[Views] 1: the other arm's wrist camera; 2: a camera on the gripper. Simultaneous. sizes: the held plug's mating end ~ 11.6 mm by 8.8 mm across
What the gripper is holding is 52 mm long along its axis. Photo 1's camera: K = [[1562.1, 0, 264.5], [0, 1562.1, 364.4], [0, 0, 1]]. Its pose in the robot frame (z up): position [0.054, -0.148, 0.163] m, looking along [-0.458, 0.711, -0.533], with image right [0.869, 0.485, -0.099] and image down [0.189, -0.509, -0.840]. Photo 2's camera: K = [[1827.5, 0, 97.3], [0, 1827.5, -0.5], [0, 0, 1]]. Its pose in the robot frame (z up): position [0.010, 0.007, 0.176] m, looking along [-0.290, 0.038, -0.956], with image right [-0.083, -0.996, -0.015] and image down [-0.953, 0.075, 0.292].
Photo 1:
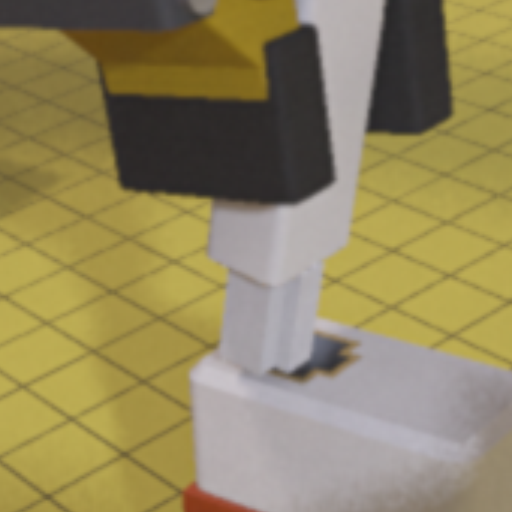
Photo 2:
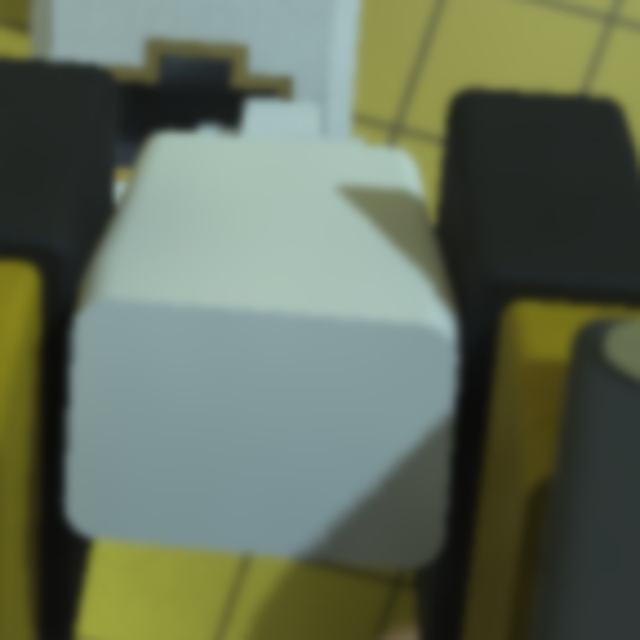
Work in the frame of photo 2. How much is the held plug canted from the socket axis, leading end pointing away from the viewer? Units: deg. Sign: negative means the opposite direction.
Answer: 10.0

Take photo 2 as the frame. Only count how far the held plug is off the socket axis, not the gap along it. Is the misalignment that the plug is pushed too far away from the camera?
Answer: Yes

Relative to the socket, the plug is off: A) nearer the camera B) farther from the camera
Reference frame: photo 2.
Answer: B

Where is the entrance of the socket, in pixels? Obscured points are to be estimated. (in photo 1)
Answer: [305, 355]

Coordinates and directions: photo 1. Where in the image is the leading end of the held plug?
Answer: [265, 350]

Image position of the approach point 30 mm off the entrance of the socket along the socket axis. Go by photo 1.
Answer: [299, 144]

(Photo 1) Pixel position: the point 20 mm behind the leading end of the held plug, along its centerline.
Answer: [282, 217]

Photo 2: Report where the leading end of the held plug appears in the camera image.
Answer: [278, 176]

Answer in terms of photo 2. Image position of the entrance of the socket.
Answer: [192, 129]

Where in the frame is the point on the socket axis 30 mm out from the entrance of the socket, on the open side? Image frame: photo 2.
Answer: [156, 315]

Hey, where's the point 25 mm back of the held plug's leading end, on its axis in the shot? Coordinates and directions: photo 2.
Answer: [271, 268]

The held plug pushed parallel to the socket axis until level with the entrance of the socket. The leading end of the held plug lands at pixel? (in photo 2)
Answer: [279, 161]

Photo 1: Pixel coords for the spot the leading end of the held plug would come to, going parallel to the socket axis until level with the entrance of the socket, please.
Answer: [266, 370]
